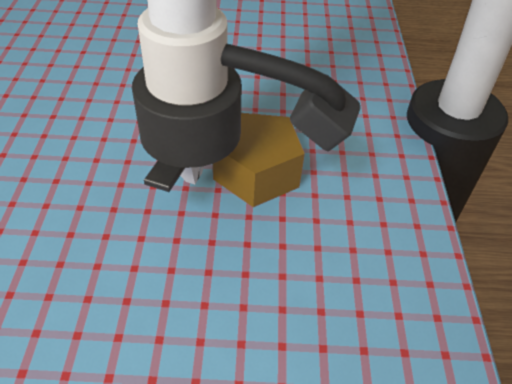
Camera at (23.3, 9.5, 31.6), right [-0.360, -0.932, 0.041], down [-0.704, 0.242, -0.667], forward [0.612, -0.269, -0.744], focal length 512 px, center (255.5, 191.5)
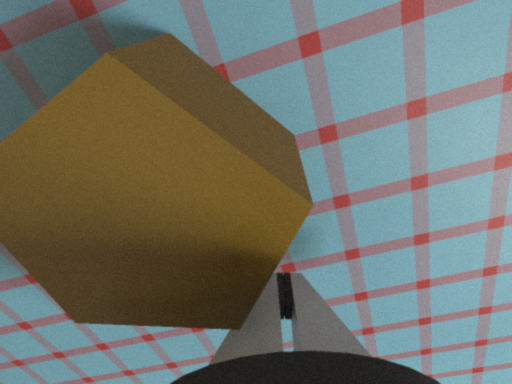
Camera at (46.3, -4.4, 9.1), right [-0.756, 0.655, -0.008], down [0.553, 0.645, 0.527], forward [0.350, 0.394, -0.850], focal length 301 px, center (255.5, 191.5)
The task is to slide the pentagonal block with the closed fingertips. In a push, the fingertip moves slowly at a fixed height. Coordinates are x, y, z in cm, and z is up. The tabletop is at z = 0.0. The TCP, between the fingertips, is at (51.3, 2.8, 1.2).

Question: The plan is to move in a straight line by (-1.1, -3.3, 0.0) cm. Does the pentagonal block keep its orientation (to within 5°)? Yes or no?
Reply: No

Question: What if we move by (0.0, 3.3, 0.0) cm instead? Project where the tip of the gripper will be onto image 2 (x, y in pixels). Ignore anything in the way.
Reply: (331, 320)
